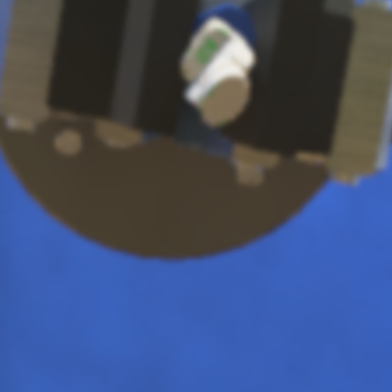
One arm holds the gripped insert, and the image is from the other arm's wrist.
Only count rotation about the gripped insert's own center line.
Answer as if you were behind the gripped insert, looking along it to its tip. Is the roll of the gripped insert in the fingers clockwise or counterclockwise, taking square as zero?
counterclockwise
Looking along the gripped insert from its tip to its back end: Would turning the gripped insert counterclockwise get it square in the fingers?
yes
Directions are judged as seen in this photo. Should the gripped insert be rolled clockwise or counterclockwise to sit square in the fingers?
counterclockwise
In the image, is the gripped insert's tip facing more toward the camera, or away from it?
toward
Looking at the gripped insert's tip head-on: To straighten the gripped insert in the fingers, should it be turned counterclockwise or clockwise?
counterclockwise
